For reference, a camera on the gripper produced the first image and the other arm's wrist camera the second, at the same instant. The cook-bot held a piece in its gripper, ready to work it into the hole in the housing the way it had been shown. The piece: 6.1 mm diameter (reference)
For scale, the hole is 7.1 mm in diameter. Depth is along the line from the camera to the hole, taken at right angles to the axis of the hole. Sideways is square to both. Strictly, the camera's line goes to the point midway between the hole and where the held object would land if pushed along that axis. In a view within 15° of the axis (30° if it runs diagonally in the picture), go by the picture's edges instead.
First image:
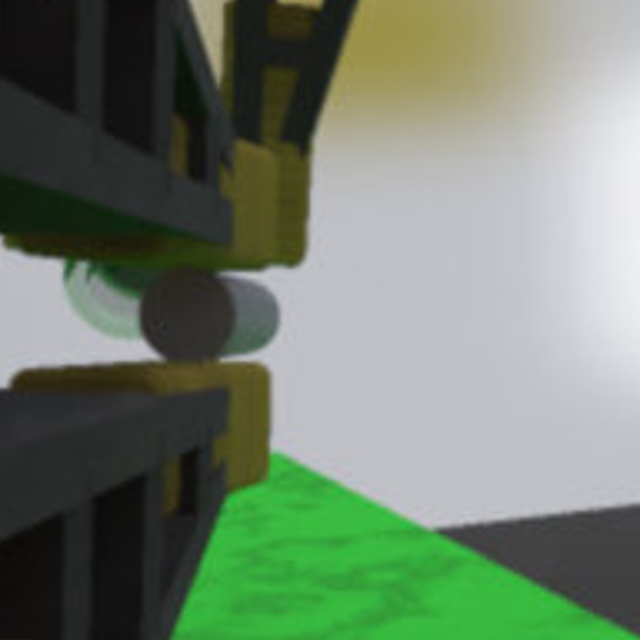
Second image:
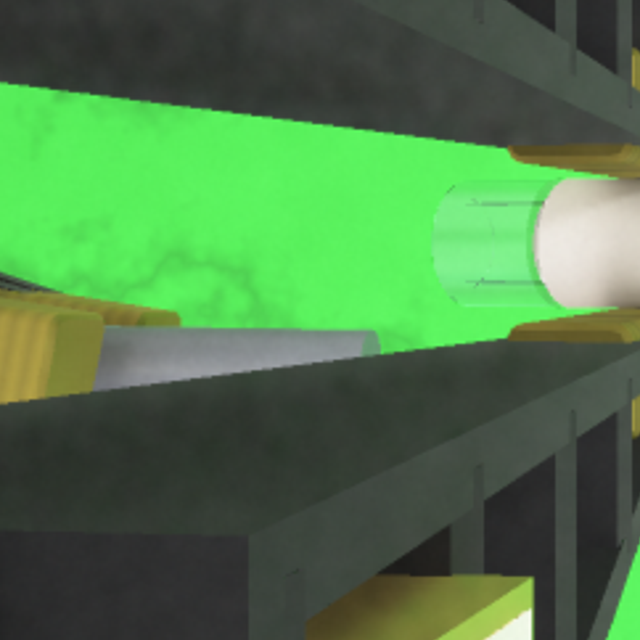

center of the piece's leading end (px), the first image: (242, 316)
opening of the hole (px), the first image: (127, 281)
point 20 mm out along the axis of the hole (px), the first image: (81, 368)
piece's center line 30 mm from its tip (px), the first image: (190, 315)
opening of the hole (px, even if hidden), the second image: (466, 243)
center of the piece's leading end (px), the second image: (370, 364)
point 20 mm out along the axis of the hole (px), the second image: (277, 243)
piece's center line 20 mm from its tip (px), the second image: (138, 361)
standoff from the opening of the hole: 9.2 mm
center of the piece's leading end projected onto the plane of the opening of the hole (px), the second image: (460, 366)
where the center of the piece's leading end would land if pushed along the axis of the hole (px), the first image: (254, 279)
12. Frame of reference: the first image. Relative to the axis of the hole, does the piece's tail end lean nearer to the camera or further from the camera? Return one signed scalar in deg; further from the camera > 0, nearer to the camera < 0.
-19
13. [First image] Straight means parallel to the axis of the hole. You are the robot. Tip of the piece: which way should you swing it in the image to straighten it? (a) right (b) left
b
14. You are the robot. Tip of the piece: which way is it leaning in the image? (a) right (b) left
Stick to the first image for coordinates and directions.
a
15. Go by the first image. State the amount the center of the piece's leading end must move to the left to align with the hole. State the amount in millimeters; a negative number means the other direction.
9.9
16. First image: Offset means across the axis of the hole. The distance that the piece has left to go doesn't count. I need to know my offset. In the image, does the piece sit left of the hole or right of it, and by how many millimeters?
Right of it, 9.9 mm
